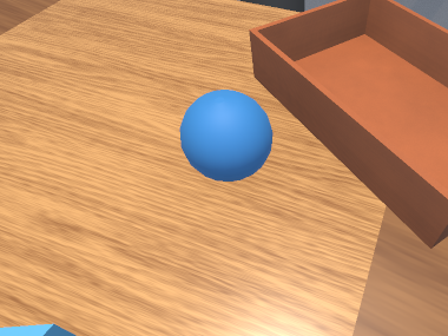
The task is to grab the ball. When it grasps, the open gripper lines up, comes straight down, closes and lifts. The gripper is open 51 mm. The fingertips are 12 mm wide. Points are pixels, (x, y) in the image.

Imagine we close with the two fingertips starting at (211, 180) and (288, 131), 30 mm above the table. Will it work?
No.
